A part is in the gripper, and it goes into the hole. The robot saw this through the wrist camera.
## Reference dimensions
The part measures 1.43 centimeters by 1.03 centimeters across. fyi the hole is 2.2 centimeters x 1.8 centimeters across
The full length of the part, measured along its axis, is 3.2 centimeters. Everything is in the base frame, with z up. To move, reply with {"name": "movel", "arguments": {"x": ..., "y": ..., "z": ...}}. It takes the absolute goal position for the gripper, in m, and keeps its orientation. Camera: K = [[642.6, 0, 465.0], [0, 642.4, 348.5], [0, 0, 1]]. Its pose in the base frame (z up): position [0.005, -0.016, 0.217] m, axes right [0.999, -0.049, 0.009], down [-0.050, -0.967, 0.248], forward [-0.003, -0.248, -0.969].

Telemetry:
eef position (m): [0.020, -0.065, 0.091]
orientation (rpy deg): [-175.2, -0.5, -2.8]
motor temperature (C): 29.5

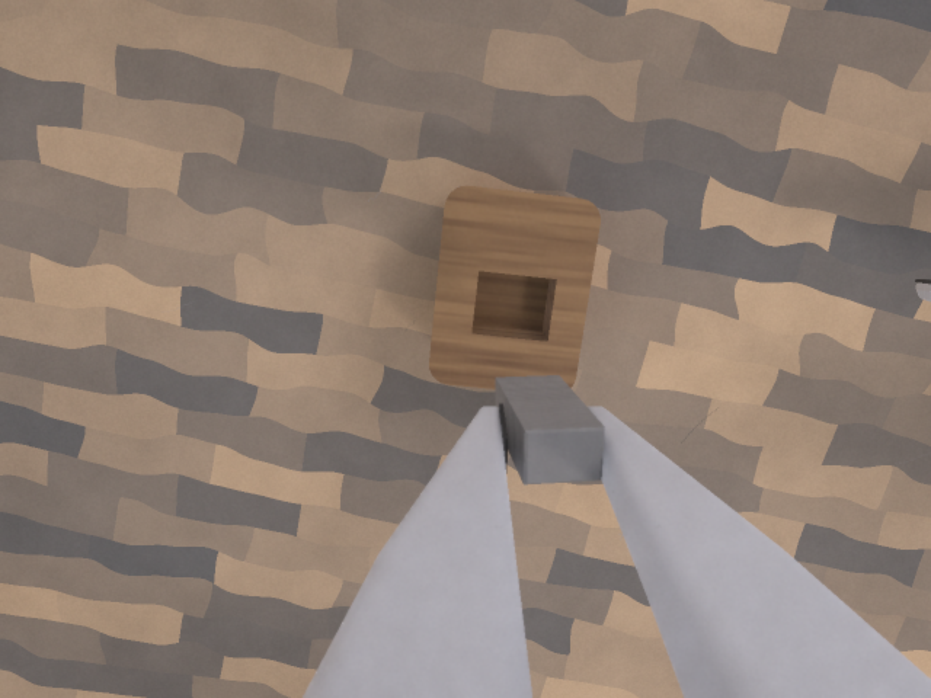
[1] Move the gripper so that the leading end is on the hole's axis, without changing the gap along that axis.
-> {"name": "movel", "arguments": {"x": 0.021, "y": -0.052, "z": 0.091}}
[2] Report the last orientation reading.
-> [-175.2, -0.5, -2.8]
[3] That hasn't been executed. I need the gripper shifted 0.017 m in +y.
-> {"name": "movel", "arguments": {"x": 0.020, "y": -0.048, "z": 0.091}}
